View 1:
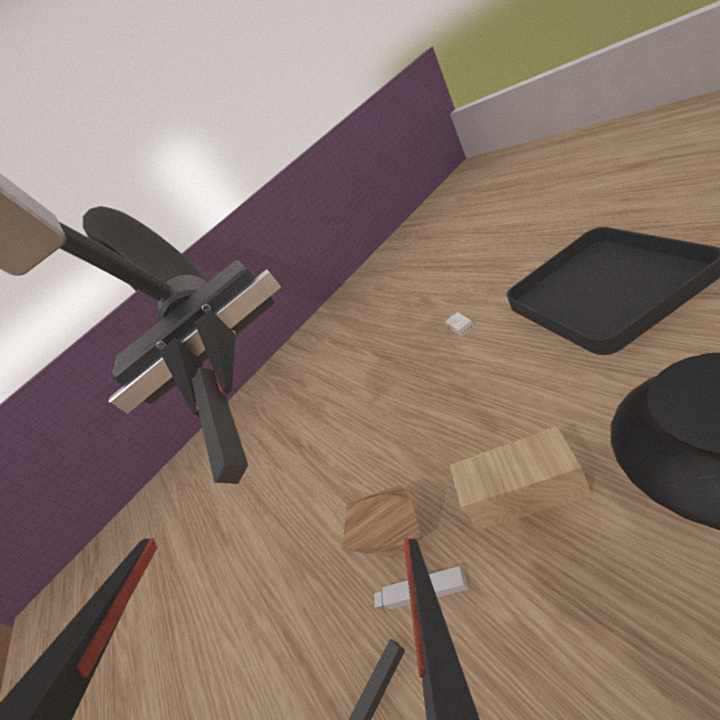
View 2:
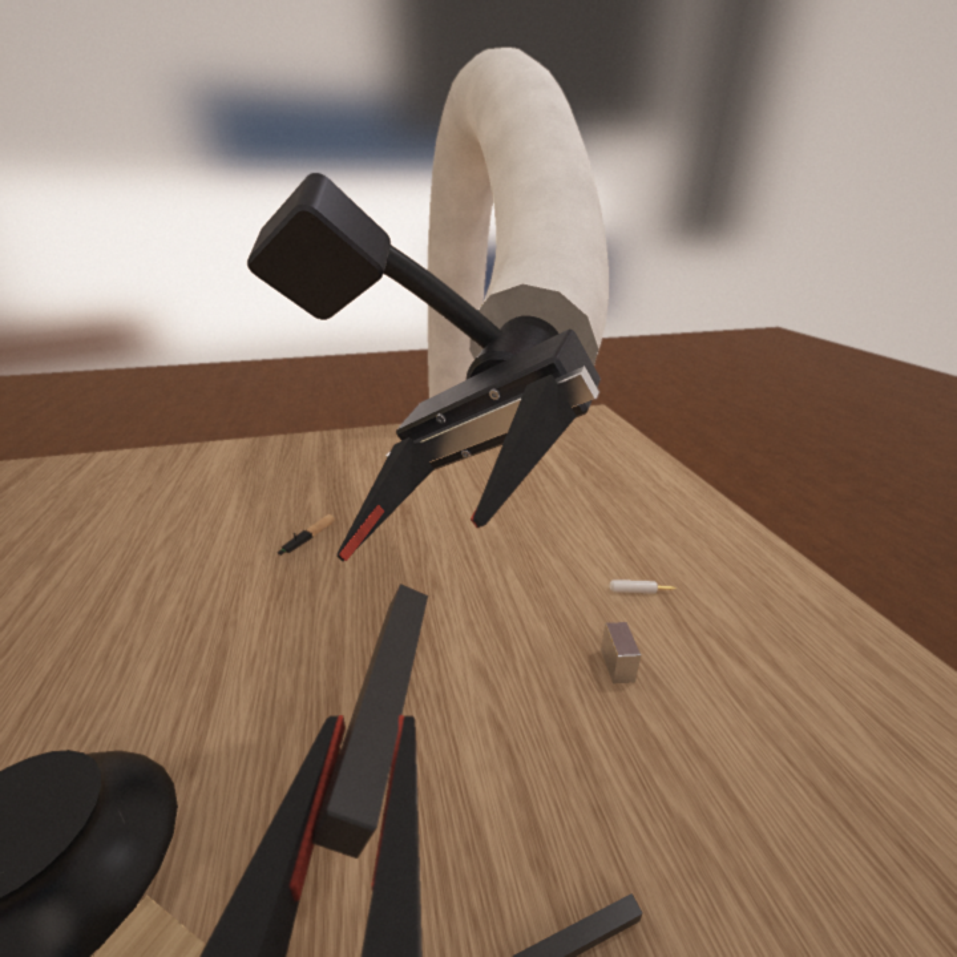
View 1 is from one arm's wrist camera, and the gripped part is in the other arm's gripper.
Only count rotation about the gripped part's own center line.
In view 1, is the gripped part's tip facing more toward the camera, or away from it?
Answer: toward
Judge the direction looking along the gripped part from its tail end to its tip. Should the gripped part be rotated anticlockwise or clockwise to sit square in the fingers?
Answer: anticlockwise
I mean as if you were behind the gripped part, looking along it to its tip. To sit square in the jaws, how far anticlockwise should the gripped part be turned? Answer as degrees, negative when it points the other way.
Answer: 26
